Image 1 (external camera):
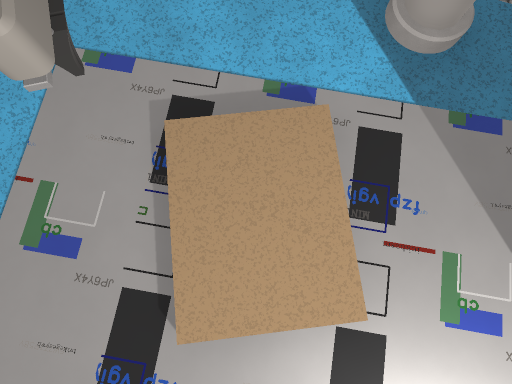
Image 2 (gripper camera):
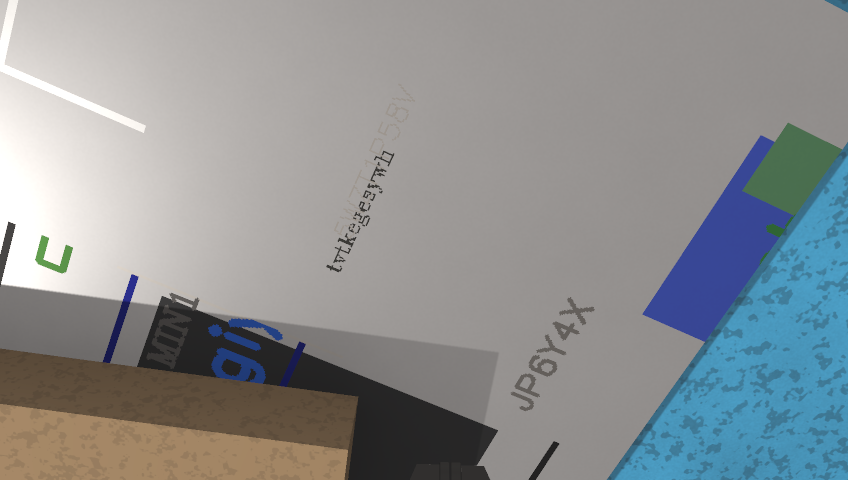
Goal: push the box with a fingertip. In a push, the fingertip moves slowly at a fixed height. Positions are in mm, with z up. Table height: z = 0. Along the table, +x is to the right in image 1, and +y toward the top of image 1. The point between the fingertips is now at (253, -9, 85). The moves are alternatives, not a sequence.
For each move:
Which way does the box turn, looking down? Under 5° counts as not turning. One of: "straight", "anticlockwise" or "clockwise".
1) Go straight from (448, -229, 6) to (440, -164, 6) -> anticlockwise
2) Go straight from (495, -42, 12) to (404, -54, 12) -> anticlockwise
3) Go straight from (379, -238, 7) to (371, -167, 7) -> clockwise
